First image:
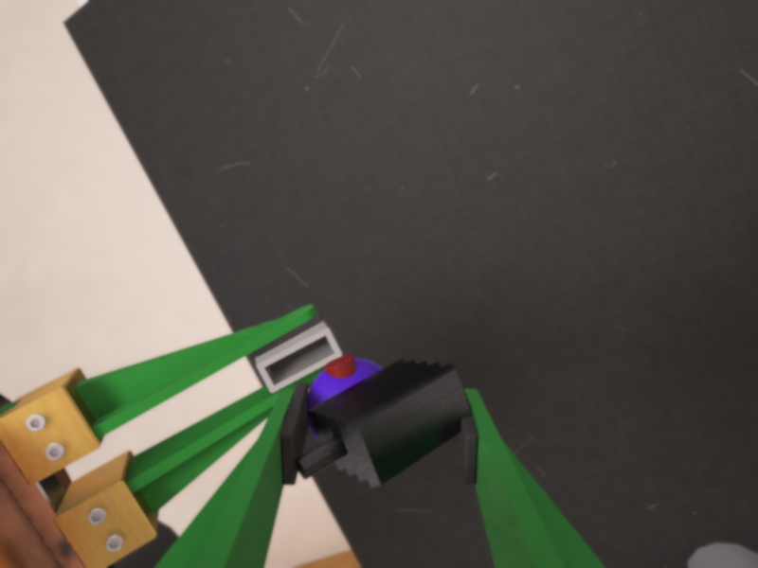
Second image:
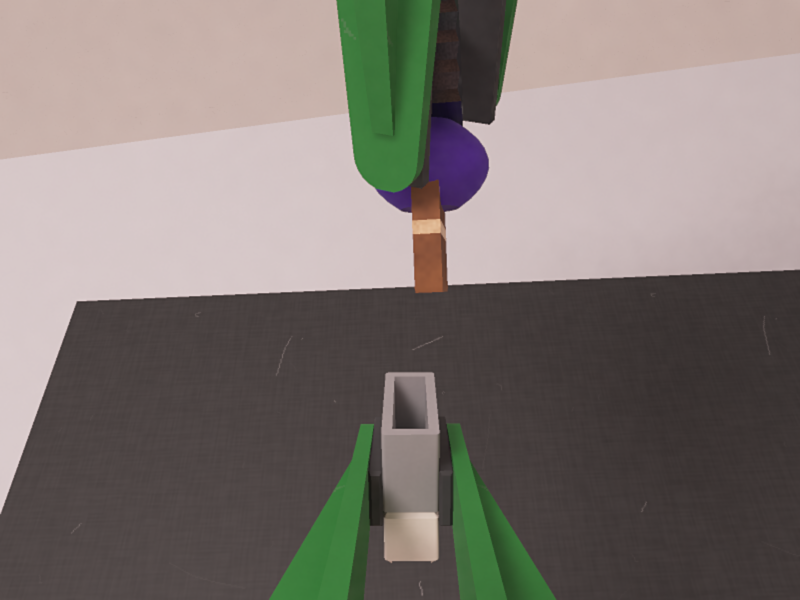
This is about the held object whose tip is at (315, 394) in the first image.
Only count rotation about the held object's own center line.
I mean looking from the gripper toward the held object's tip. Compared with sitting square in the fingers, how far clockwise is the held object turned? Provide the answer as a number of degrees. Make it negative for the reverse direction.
-23
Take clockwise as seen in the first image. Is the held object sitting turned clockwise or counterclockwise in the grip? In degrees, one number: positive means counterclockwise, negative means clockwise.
23
